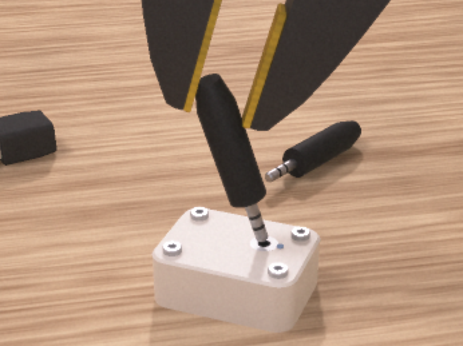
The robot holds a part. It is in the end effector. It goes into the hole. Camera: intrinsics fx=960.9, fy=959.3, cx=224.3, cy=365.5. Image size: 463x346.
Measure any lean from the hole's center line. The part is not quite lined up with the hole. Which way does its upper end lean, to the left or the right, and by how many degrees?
To the left, 18°
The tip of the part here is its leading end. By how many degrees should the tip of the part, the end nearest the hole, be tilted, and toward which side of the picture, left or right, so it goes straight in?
18° to the left
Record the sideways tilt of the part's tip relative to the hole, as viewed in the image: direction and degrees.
Right, 18°
